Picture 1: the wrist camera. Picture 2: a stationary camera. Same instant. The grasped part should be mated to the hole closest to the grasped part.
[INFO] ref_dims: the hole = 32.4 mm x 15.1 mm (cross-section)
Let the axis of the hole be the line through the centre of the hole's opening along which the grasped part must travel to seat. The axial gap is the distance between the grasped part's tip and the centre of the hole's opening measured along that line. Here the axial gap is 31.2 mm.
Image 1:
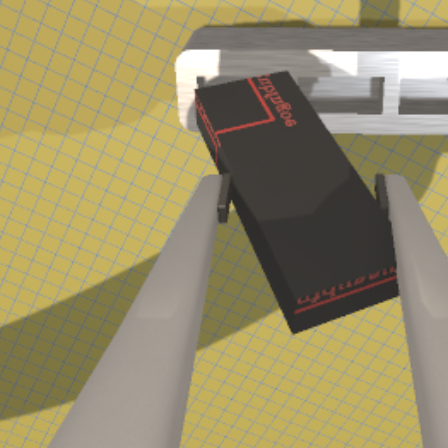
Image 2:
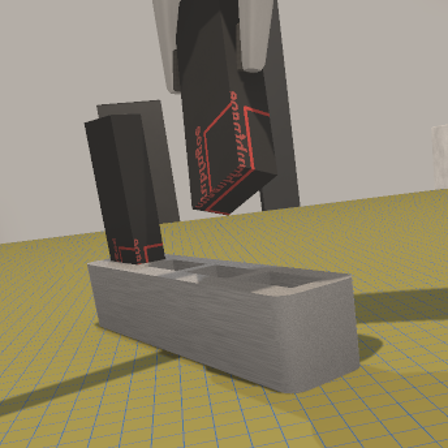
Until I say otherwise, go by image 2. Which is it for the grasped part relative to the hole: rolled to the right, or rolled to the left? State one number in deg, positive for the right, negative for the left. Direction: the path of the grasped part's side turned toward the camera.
0.5

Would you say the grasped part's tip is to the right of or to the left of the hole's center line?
Left

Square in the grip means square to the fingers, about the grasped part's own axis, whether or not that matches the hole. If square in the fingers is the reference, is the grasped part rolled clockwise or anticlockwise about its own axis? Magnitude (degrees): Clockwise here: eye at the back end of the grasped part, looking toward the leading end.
3.9 degrees clockwise

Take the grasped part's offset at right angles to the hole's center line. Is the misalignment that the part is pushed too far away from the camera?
No

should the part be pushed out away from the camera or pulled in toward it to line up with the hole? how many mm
pushed out away from the camera, 3.1 mm

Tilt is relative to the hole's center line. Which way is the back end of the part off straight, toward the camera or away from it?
Away from the camera, by 29.6°.

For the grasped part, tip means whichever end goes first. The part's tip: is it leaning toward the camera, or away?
toward
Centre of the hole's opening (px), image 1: (240, 94)
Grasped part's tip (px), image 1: (242, 96)
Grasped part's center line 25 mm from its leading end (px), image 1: (269, 145)
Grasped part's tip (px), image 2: (233, 192)
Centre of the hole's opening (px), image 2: (279, 279)
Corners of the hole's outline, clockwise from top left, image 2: (236, 279), (269, 271), (326, 278), (291, 288)
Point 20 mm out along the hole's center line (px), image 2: (272, 221)
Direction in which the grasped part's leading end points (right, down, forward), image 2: [0.14, 0.96, -0.26]
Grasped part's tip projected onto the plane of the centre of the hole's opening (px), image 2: (246, 284)
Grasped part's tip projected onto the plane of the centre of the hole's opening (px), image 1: (250, 66)
